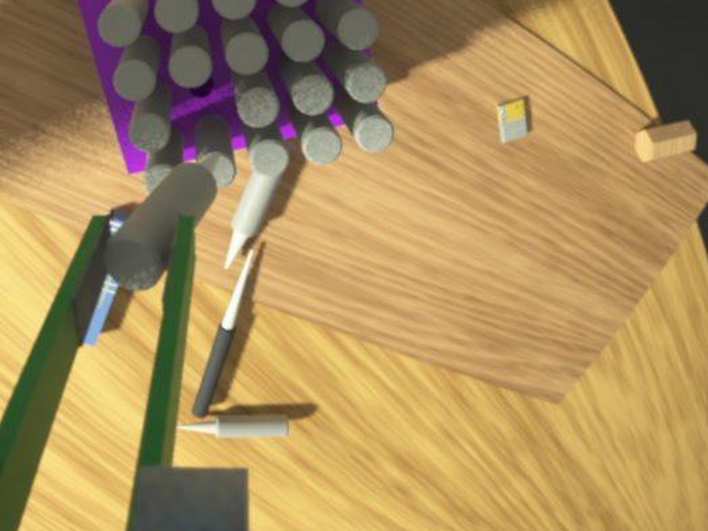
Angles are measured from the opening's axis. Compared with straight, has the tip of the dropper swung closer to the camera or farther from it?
farther
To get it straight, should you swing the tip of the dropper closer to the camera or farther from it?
closer
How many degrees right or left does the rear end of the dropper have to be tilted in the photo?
18° right.
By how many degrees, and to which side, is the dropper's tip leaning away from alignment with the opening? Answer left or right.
18 degrees, right
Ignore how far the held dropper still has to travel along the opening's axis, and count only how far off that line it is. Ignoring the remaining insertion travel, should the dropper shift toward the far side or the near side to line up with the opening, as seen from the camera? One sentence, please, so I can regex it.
It should shift toward the near side.
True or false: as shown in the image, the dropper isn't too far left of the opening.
True
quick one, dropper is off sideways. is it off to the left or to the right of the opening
to the right
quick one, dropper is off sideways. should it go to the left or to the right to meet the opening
to the left
